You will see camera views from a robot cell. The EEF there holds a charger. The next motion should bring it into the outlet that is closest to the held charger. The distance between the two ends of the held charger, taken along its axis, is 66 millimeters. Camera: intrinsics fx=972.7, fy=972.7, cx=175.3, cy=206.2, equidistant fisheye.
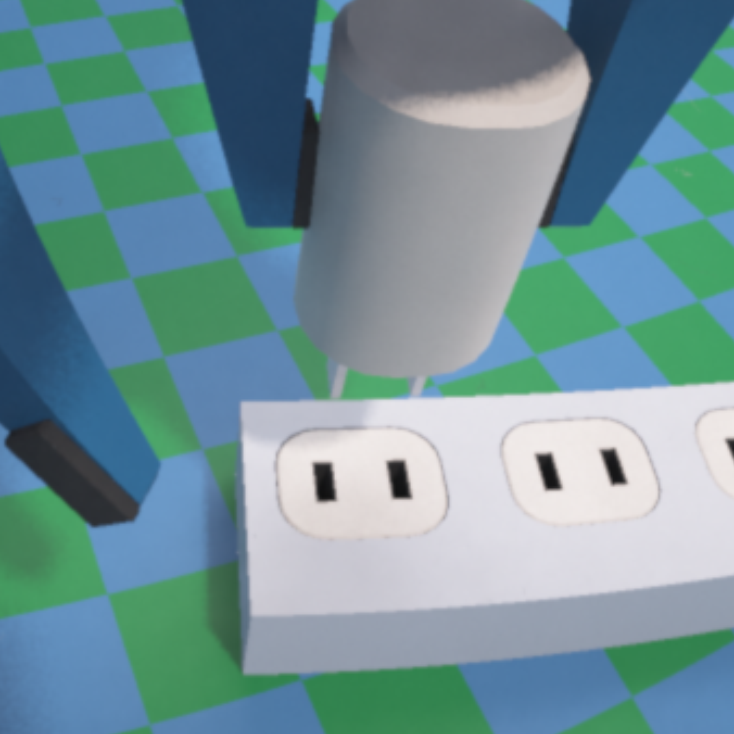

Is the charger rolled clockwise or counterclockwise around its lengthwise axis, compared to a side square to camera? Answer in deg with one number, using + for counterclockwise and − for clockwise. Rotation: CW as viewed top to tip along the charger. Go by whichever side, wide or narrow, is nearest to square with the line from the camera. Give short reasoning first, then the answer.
Across its tip, its midline runs from (328, 382) to (416, 380)
Square to the camera, that would run from (329, 369) to (415, 394)
So it's rolled about 21° counterclockwise
Final answer: +21

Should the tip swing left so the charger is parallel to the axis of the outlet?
No

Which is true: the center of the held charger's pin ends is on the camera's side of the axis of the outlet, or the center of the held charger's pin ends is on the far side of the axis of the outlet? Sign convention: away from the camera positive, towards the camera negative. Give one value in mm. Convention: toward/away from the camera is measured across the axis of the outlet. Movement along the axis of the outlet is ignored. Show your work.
Tip at (372, 381), outlet at (362, 480)
Gap along the axis ≈ 18.5 mm
Pushed straight in, it lands at (356, 452)
Its miss has a component of 26.0 px away from the camera
Scale that way ≈ 4.67 px/mm
Offset = 26.0 / 4.67 = 5.6 mm
Final answer: +5.6

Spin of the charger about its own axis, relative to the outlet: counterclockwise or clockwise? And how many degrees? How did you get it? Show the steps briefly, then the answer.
Across its tip, its midline runs from (328, 382) to (416, 380)
Matched to the outlet, that would run from (328, 382) to (416, 381)
So it's rolled about 0°
Final answer: 0°

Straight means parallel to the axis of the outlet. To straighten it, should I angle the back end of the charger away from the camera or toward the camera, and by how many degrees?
Away from the camera, 7 degrees
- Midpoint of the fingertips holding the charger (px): (419, 212)
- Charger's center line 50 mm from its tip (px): (438, 146)
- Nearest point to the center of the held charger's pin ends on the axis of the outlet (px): (378, 410)
